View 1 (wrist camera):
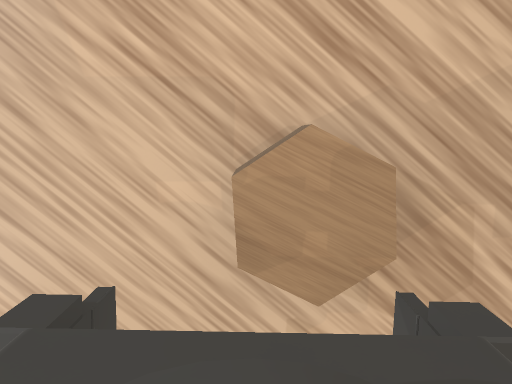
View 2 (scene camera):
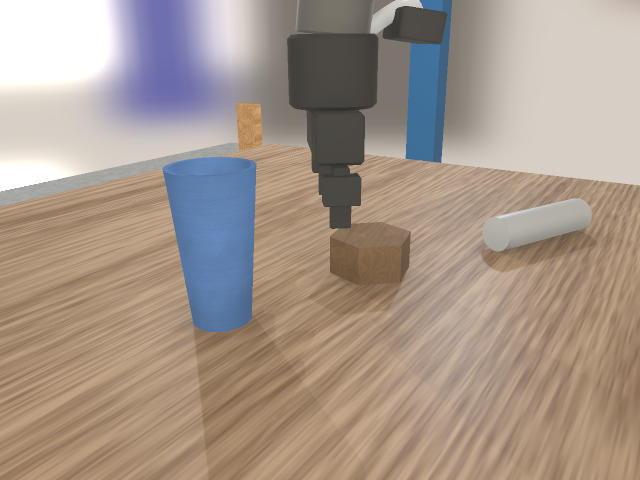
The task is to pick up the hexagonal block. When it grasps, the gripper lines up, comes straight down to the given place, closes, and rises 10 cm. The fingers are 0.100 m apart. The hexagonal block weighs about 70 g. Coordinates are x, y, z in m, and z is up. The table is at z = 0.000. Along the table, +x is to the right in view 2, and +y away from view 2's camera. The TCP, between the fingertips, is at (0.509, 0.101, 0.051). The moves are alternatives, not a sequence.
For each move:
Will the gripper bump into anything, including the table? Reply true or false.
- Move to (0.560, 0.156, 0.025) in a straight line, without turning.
true
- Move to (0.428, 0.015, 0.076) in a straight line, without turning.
true
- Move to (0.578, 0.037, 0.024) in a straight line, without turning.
true
